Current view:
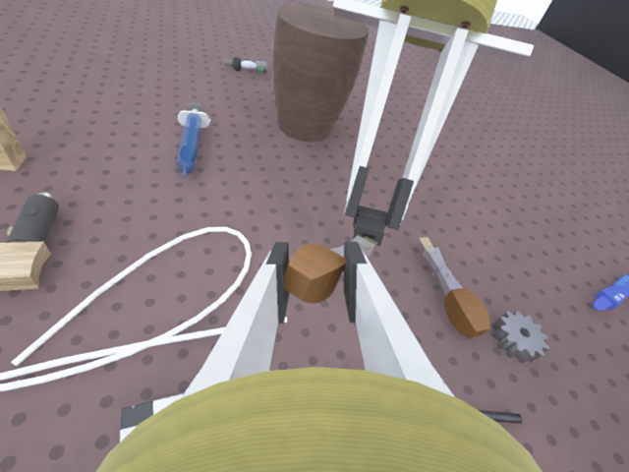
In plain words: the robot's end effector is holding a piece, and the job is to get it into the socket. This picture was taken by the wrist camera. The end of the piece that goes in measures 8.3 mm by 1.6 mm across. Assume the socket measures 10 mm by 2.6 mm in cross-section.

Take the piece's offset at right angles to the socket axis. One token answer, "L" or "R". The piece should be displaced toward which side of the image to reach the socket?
L
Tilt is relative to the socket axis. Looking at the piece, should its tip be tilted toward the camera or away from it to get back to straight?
toward
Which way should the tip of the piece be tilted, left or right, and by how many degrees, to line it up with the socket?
Left, 19 degrees
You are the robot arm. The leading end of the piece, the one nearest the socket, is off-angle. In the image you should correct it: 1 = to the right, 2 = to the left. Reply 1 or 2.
2
